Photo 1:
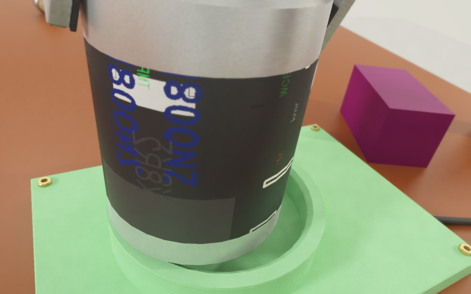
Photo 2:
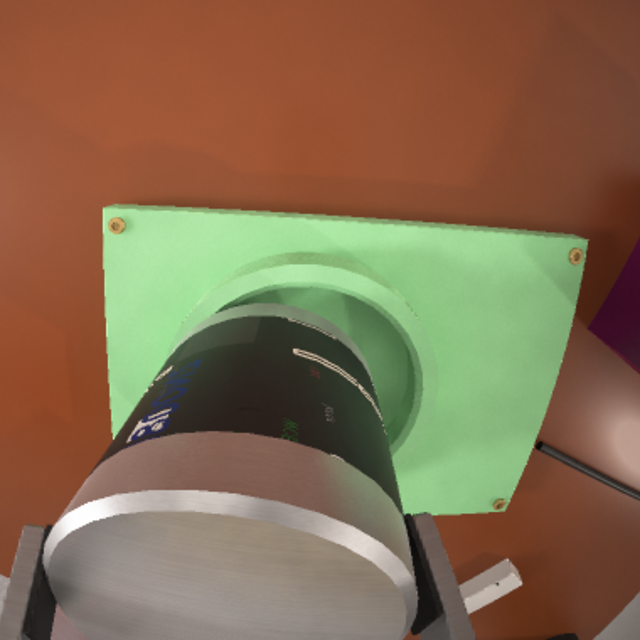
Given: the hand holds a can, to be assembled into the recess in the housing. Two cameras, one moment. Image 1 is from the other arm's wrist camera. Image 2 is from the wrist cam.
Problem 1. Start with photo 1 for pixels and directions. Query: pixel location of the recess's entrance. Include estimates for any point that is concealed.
(219, 191)
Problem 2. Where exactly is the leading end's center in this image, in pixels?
(196, 197)
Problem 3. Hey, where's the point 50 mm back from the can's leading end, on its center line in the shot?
(203, 76)
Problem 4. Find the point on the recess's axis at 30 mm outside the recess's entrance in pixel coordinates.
(226, 127)
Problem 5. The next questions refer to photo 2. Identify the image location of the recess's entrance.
(299, 401)
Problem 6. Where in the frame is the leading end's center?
(266, 400)
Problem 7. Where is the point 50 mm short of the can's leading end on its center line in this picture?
(244, 516)
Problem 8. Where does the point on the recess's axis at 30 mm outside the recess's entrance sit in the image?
(296, 463)
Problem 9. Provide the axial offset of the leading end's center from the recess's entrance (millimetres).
0.1 mm
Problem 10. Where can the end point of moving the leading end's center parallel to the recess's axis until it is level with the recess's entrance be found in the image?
(266, 400)
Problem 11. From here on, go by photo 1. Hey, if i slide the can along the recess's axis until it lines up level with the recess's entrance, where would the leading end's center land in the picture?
(196, 197)
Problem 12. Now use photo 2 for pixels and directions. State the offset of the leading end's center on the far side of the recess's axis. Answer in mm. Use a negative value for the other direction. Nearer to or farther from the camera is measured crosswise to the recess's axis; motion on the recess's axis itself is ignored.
0.3
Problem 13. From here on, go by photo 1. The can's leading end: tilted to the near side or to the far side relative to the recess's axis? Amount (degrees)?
0°
